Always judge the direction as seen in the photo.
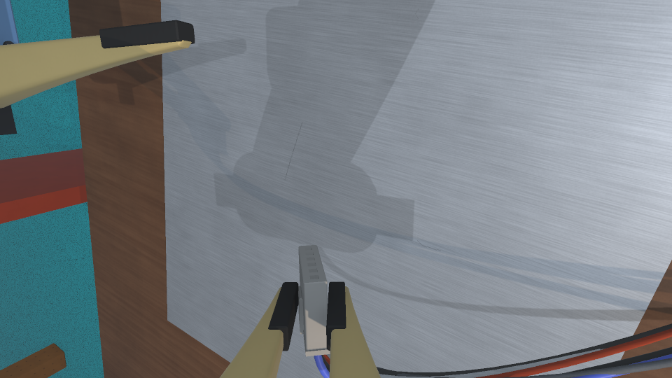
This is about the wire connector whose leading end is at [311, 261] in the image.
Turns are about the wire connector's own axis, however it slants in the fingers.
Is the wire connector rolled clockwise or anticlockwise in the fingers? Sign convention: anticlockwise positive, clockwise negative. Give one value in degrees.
8.9
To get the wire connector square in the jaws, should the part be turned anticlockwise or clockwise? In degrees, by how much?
8.9° clockwise
